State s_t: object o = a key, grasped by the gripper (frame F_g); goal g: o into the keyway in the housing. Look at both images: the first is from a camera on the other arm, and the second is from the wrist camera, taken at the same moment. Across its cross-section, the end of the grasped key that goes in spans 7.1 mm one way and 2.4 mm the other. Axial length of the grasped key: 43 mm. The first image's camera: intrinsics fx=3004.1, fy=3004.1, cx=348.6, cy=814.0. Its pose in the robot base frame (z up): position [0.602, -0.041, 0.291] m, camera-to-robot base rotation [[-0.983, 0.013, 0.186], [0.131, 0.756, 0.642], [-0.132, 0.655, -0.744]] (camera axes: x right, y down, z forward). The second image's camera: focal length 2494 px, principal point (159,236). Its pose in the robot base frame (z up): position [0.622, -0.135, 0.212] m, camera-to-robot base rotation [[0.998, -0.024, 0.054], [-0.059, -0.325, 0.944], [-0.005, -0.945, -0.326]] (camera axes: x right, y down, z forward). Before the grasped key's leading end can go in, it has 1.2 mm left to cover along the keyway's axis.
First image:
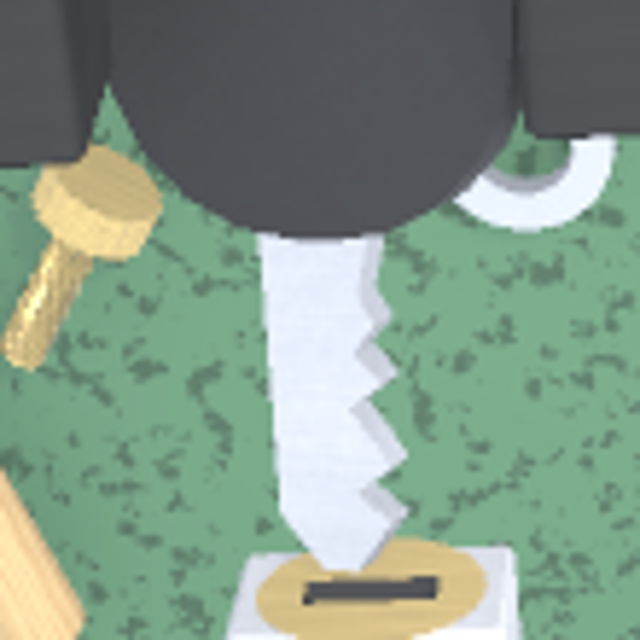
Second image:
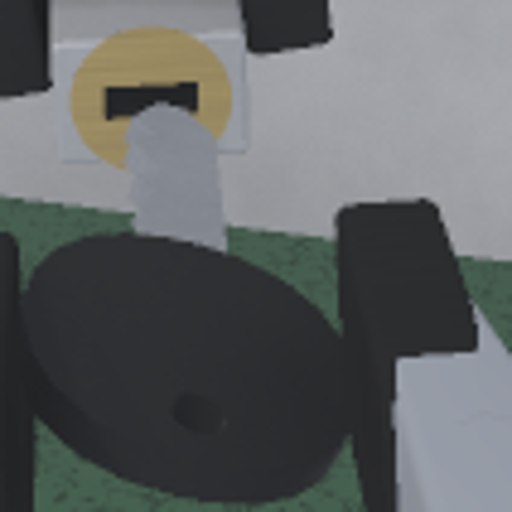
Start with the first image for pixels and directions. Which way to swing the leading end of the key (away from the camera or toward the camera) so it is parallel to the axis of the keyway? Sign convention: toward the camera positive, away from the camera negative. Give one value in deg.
-8
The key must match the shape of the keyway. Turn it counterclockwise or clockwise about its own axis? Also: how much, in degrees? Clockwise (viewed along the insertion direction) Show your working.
Across its leading end, its midline runs from (333,562) to (367,565)
Matched to the keyway, that would run from (331,564) to (369,563)
So it's rolled about 20° clockwise
So: counterclockwise, 20°
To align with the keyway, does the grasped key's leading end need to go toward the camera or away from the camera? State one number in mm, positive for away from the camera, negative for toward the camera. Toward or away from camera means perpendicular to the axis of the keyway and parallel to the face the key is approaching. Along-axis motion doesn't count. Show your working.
The first image: leading end at (350,564), keyway at (371,590)
The second image: leading end at (166,117), keyway at (151,100)
Let g be the gap along the axis, d the offset away from the first image's camera, and s the offset to the right in the first image
s ≈ -1.0 mm
In the first image it looks 1.6 mm out along the axis: 0.89 g + 0.45 d = 1.6
In the second image it looks 1.4 mm out along the axis: 0.43 g + 0.9 d + 0.1 s = 1.4
Solving: g = 1.3 mm, d = 1.1 mm
So: -1.1
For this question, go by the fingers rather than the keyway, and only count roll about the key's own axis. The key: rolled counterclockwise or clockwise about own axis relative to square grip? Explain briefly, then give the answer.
Across its leading end, its midline runs from (333,562) to (367,565)
Square in the fingers, that would run from (331,564) to (369,563)
So it's rolled about 21° clockwise
So: clockwise
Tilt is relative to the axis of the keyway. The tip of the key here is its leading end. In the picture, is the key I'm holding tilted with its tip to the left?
Yes
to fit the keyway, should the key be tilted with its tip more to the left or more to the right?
right
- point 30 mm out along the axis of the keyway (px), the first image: (321,68)
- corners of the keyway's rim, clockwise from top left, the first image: (307,581), (440,576), (436,599), (301,604)
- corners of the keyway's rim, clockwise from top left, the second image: (102,87), (197,81), (199,114), (105,120)
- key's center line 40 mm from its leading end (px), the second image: (192,449)
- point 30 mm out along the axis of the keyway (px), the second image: (166,283)
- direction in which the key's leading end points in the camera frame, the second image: [-0.04, -0.60, 0.80]
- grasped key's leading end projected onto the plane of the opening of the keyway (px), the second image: (166,110)
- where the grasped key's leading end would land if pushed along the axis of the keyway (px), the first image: (352,583)
